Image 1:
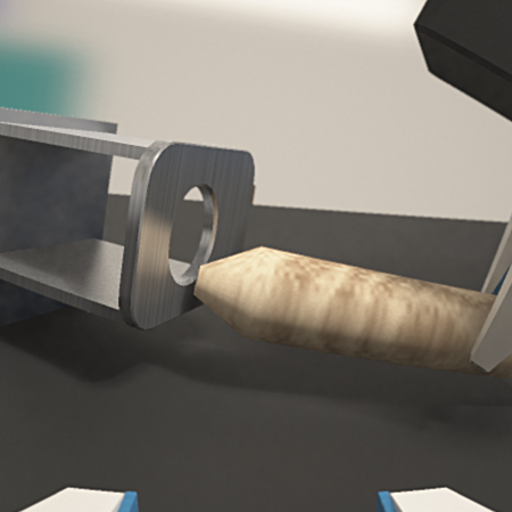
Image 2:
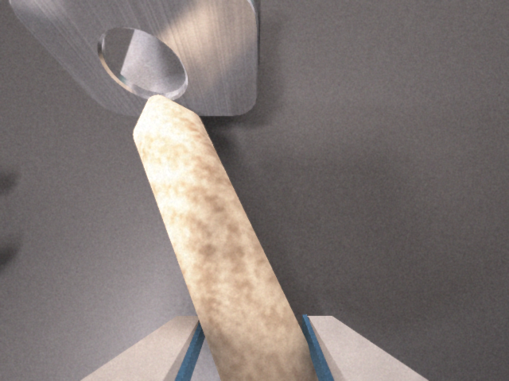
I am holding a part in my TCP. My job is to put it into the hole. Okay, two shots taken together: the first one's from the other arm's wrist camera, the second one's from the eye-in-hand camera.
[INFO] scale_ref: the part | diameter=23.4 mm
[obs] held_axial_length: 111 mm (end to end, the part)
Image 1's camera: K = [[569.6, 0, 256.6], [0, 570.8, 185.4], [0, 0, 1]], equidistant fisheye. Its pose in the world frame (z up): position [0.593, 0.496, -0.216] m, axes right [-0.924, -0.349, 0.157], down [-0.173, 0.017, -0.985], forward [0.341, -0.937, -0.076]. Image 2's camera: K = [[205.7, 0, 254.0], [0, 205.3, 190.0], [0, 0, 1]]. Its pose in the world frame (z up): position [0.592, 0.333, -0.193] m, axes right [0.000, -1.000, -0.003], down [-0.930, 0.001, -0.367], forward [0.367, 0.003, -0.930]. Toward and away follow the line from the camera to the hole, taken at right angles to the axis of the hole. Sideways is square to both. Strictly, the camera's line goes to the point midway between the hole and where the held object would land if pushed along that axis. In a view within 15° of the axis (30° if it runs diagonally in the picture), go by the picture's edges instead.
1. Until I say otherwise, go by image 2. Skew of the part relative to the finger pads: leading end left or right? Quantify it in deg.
left, 25.9°

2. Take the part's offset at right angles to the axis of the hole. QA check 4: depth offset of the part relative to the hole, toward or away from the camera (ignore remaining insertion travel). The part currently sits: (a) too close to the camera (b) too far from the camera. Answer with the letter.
b

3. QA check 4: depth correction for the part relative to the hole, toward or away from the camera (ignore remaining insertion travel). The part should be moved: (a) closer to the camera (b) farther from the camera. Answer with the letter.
a

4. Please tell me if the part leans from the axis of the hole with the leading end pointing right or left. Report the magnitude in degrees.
left, 24.1°
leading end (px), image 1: (197, 280)
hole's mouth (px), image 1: (194, 234)
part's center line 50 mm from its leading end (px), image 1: (382, 317)
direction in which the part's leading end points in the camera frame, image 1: [-0.97, -0.23, -0.11]
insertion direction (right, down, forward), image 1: [-0.92, -0.17, 0.34]
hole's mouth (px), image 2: (146, 71)
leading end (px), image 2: (157, 103)
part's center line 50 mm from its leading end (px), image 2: (208, 224)
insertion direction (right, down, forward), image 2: [0.00, -0.93, 0.37]
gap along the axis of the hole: 3 mm
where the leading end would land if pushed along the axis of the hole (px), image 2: (159, 97)
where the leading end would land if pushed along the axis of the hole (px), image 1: (187, 277)
